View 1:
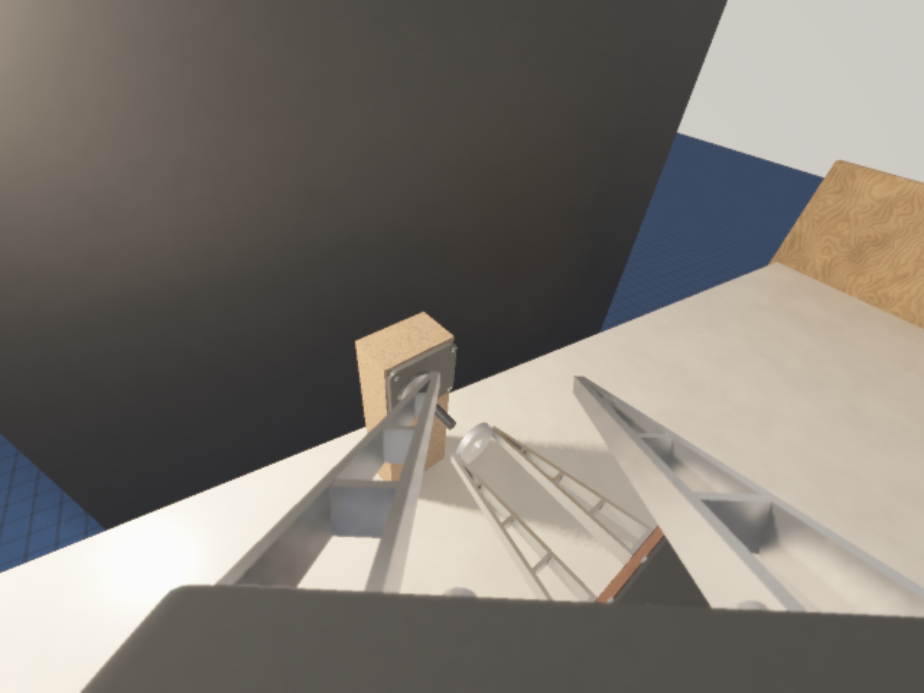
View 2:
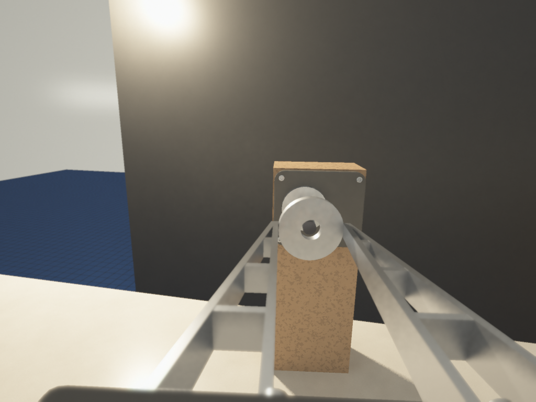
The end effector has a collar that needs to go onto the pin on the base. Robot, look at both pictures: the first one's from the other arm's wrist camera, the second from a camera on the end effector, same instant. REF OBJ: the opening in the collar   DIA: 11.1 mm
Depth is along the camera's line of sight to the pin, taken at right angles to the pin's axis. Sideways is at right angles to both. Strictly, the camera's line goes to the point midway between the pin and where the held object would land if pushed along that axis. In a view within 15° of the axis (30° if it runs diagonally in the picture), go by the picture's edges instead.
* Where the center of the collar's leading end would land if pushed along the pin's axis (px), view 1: (450, 420)
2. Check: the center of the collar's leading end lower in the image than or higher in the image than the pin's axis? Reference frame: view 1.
Higher
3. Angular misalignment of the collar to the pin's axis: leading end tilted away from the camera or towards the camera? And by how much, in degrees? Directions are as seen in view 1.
1.9° towards
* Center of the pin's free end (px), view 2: (309, 228)
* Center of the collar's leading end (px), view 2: (309, 227)
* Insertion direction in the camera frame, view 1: [-0.64, -0.54, 0.55]
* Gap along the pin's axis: 25 mm
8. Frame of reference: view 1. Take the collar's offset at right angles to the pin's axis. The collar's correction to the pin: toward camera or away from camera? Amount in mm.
Away from camera, 9 mm.
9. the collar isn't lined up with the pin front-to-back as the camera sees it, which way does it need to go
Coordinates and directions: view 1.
back, away from the camera
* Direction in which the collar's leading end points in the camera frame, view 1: [-0.69, -0.51, 0.52]
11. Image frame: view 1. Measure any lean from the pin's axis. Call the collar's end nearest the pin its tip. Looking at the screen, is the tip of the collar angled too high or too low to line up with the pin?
Too low
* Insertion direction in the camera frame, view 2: [0.04, -0.24, 0.97]
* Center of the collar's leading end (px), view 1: (471, 441)
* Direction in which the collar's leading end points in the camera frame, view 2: [-0.02, -0.24, 0.97]
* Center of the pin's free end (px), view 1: (452, 425)
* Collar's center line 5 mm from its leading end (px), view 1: (476, 445)
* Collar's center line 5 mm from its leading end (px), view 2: (311, 230)
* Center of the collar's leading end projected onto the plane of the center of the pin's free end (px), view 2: (306, 214)
